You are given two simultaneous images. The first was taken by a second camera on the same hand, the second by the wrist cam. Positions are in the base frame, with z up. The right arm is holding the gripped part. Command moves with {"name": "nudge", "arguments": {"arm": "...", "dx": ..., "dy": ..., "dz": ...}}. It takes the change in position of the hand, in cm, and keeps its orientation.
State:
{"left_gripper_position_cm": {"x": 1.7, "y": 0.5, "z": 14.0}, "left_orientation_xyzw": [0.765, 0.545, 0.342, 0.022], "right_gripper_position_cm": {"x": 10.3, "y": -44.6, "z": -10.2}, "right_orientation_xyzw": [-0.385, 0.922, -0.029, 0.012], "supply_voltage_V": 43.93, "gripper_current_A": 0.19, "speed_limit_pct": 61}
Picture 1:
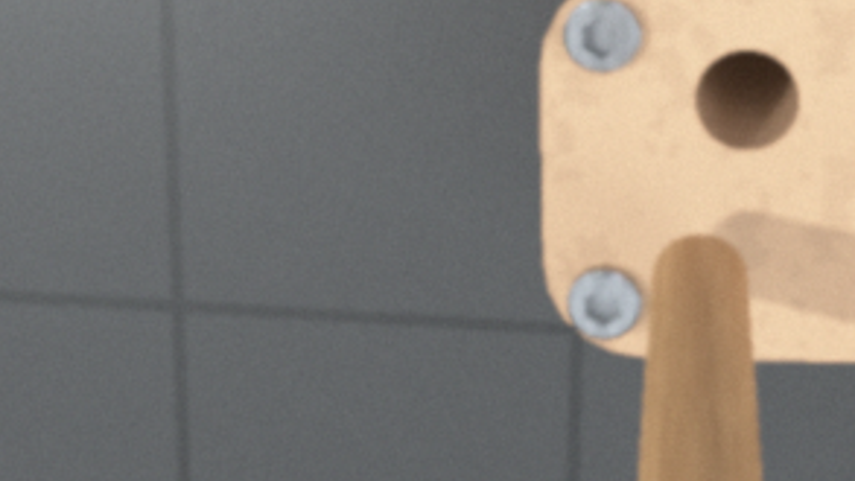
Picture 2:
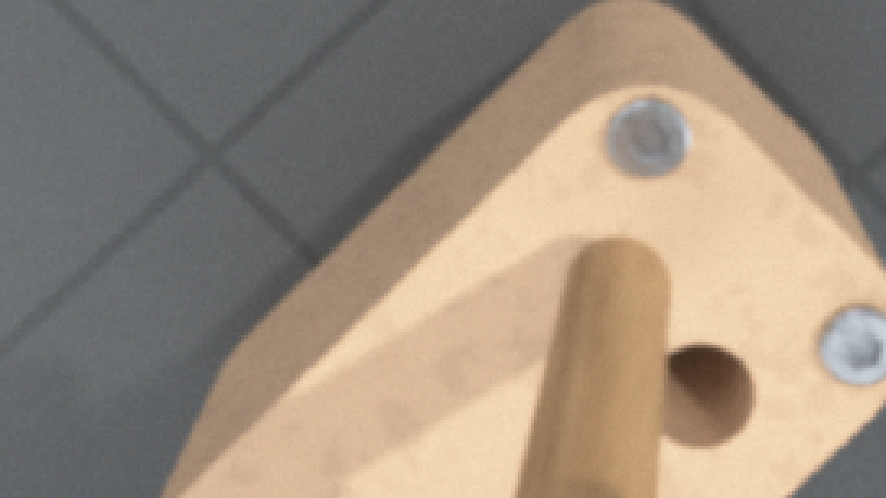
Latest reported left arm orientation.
[0.765, 0.545, 0.342, 0.022]
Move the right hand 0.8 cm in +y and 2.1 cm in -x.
{"name": "nudge", "arguments": {"arm": "right", "dx": -2.1, "dy": 0.8, "dz": 0.0}}
